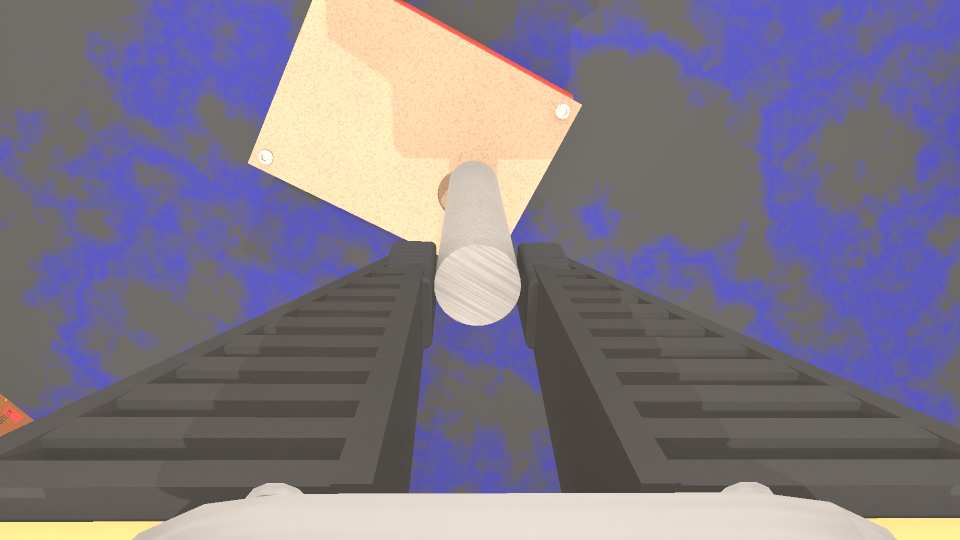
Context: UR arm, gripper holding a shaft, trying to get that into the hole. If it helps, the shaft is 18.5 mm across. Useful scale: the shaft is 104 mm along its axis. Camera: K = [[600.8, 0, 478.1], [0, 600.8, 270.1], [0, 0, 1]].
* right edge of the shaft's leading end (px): (498, 185)
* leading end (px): (473, 185)
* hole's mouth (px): (462, 194)
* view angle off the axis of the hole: 11°
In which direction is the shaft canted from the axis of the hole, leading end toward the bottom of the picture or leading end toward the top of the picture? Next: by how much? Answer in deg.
1° up
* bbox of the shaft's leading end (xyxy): [449, 160, 498, 208]
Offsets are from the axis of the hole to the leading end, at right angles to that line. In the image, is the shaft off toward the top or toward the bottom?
Top
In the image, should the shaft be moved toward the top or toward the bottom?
Bottom
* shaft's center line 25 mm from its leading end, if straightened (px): (474, 198)
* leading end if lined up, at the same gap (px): (462, 198)
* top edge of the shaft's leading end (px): (473, 160)
